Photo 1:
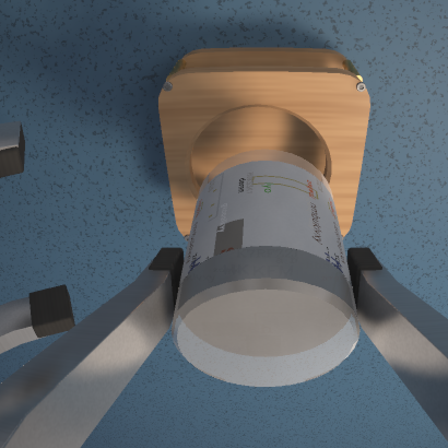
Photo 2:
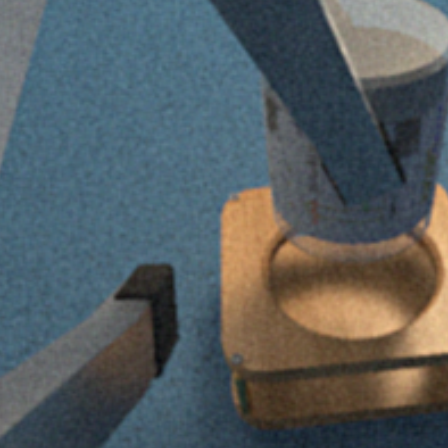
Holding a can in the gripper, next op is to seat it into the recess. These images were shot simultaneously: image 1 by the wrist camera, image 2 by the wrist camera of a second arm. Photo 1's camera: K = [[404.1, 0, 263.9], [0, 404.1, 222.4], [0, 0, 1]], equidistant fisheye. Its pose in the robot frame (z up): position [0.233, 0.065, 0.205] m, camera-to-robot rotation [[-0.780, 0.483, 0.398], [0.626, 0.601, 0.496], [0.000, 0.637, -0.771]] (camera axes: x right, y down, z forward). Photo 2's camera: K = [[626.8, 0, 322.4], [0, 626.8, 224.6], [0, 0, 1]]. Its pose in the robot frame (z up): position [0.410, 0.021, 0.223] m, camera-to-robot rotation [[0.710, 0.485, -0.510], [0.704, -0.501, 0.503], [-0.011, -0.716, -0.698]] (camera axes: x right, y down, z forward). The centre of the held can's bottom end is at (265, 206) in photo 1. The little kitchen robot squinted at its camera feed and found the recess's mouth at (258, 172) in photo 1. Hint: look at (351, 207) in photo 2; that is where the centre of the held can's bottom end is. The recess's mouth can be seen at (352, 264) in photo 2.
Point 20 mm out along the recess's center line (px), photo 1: (257, 197)
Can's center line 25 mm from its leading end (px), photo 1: (265, 246)
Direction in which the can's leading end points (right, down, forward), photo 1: [0.00, -0.64, 0.77]
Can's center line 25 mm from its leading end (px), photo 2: (353, 153)
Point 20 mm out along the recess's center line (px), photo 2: (353, 227)
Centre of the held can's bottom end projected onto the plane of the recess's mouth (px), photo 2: (350, 258)
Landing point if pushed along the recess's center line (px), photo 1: (265, 172)

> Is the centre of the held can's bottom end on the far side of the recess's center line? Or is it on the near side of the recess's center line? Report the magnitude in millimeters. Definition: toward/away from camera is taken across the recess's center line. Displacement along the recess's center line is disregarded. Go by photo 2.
Far side, 3 mm

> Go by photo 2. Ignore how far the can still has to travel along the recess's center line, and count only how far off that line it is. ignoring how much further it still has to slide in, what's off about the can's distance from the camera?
it's too far

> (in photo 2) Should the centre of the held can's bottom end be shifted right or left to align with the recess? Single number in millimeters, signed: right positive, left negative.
1
